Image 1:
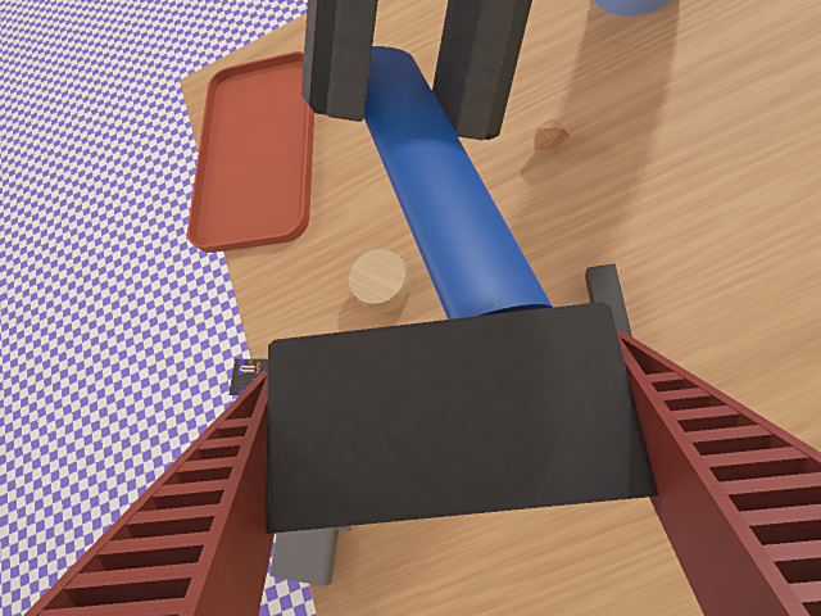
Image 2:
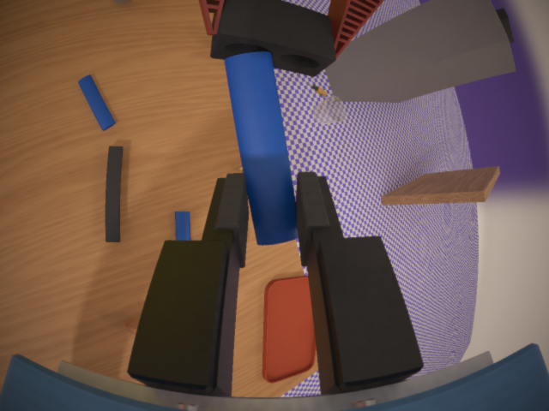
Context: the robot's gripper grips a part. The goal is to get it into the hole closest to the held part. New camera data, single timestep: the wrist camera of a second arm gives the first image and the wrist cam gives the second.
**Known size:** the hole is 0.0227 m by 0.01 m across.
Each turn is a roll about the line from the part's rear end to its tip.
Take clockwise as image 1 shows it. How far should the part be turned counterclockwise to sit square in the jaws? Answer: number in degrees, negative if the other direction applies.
-6
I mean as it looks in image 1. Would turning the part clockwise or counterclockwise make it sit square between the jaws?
clockwise
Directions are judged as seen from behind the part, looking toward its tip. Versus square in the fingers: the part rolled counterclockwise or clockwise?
clockwise
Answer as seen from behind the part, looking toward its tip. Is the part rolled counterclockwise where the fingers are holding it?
no
